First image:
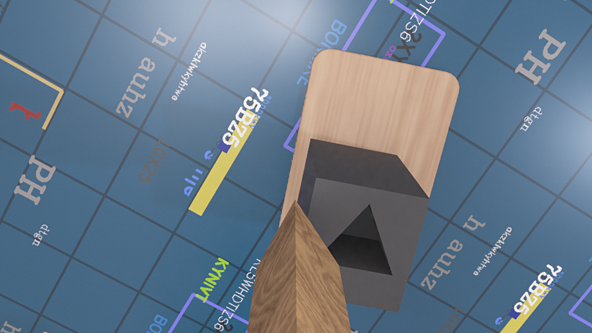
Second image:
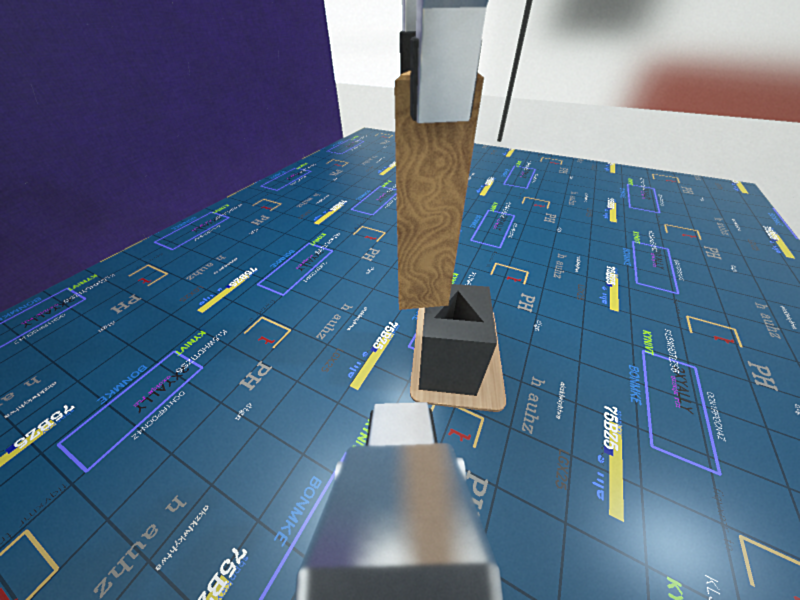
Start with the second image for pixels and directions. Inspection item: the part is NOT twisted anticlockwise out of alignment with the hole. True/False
False
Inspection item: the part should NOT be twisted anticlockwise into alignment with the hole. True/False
True
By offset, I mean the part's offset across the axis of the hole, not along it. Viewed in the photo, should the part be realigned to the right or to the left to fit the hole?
Right
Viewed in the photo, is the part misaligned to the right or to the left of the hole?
Left
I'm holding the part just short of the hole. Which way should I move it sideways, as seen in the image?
Right.
